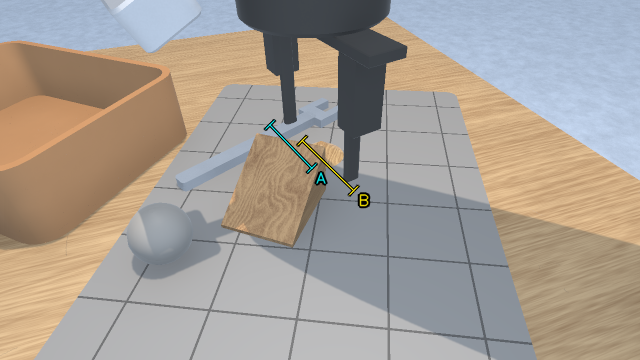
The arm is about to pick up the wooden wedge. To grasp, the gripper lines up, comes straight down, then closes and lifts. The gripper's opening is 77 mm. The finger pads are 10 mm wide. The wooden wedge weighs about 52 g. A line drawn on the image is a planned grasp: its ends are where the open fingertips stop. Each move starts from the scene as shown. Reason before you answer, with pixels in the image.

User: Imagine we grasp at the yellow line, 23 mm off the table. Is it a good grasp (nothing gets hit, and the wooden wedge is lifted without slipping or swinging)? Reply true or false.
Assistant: Open fingertips: (302, 140) and (353, 190)
Way in: clear.
The fingers overlap it by 19 mm from their tips.
They only catch its edge, so the first finger pushes it aside.
Answer: false

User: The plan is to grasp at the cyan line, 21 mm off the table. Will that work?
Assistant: Open fingertips: (269, 124) and (311, 168)
Way in: a finger hits the wooden wedge at (317, 146).
Answer: No.
